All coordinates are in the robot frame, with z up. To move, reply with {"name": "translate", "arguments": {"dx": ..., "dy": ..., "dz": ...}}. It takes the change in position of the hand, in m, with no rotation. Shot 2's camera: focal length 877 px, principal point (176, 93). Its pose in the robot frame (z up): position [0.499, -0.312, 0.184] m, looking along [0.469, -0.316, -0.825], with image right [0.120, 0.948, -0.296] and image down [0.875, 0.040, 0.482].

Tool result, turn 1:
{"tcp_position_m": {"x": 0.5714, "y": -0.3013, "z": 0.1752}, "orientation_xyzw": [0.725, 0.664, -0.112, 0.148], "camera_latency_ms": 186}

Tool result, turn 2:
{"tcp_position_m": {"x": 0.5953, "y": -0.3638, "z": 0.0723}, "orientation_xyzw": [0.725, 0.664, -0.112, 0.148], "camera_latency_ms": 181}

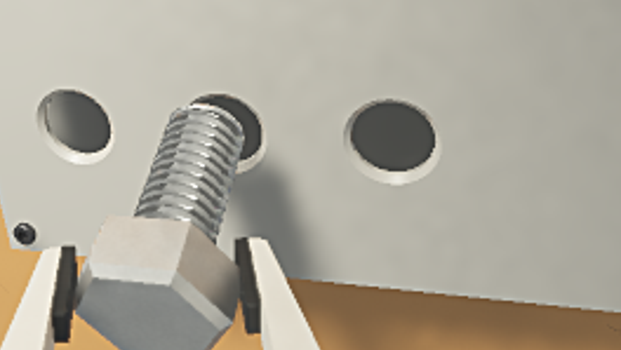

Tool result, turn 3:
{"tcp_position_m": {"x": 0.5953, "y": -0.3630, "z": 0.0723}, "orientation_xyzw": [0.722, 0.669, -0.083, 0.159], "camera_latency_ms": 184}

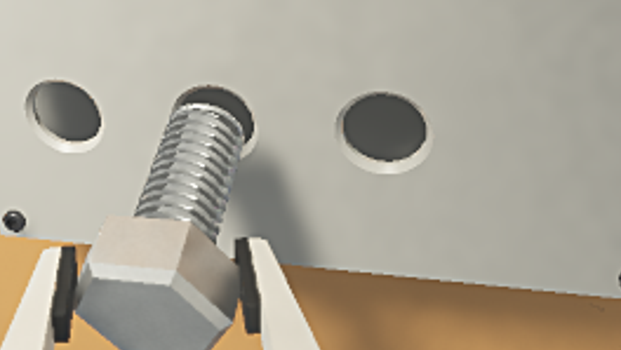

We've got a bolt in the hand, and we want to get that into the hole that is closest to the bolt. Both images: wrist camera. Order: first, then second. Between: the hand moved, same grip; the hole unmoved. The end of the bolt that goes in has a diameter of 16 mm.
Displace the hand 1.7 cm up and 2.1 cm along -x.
{"name": "translate", "arguments": {"dx": -0.0210, "dy": 0.0000, "dz": 0.0170}}
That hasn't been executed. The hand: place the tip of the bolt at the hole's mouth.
{"name": "translate", "arguments": {"dx": 0.0053, "dy": -0.0019, "dz": -0.0109}}
